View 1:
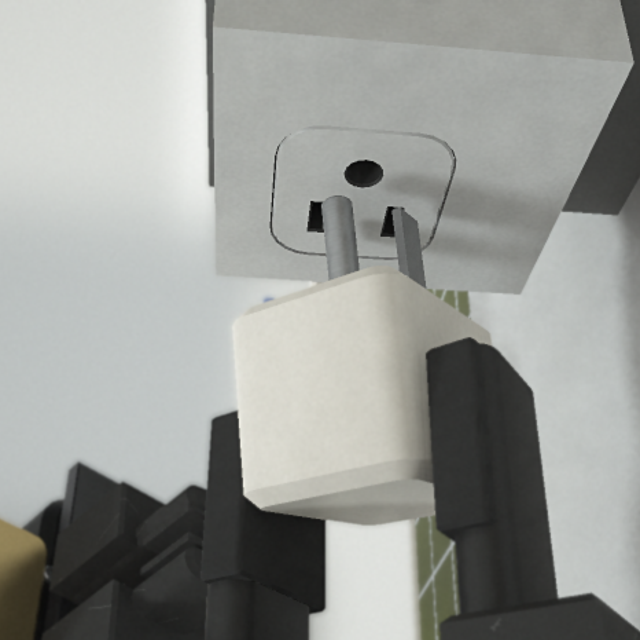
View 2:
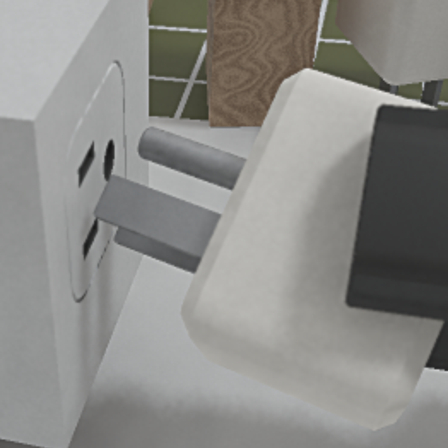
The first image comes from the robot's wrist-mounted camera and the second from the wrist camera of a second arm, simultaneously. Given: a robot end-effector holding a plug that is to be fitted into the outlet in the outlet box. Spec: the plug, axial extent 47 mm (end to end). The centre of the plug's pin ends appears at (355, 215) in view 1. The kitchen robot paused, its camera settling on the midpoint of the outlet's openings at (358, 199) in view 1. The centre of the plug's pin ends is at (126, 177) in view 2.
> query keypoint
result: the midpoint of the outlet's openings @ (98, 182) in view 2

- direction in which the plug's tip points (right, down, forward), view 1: [-0.09, -0.96, 0.26]
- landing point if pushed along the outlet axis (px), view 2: (99, 174)
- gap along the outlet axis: 4.1 mm
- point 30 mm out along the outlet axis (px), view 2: (307, 207)
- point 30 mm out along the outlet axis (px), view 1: (362, 356)
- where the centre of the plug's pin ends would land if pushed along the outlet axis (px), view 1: (354, 195)
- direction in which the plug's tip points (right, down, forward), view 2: [-0.87, -0.38, 0.30]

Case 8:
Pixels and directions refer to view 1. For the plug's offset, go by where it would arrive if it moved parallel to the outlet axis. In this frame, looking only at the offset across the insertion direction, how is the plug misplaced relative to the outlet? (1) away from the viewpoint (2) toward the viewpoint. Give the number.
2

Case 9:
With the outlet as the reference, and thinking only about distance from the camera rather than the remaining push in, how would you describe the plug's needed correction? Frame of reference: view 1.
Further from the camera

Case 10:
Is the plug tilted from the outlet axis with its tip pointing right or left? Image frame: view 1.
left

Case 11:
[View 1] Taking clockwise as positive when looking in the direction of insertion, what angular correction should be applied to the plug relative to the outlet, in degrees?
38°

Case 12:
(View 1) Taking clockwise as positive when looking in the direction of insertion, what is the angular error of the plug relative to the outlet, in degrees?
-38°
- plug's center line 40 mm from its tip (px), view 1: (382, 458)

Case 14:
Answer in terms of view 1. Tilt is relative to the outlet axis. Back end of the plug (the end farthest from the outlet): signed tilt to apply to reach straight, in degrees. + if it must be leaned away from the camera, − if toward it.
-13°

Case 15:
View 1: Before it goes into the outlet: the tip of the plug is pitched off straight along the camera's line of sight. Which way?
Toward the lens
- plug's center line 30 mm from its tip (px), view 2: (324, 250)
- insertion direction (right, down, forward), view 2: [-0.96, -0.16, 0.24]
